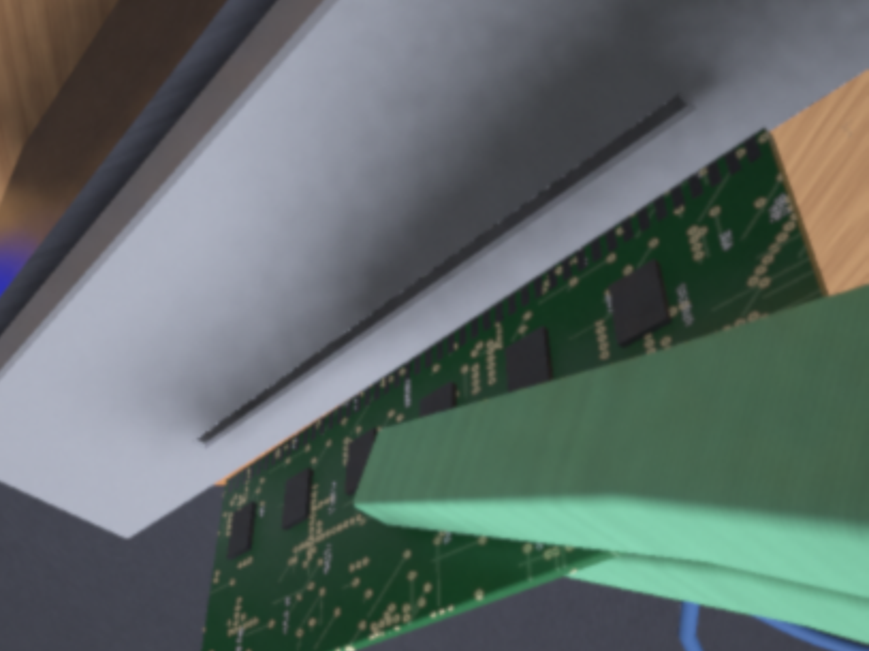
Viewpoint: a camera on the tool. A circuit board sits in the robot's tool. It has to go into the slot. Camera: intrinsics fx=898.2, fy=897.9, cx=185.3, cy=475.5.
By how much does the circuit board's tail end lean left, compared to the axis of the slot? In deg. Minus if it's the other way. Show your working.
Leading end at (426, 352)
30 mm back along its center line: (427, 534)
If it were straight, that would be at (423, 536)
The difference has a component of 3.5 px right
At about 8.39 px/mm, that's 3.5 / 8.39 = 0.4 mm
Its tail end leans asin(0.4 / 30) = 1° that way, so its leading end points left
Answer: -1
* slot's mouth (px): (378, 318)
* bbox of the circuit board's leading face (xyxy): [233, 140, 749, 476]
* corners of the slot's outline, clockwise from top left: (201, 437), (660, 111), (671, 121), (210, 442)
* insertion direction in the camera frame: [0.15, -0.83, 0.53]
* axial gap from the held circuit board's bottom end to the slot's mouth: 7.9 mm
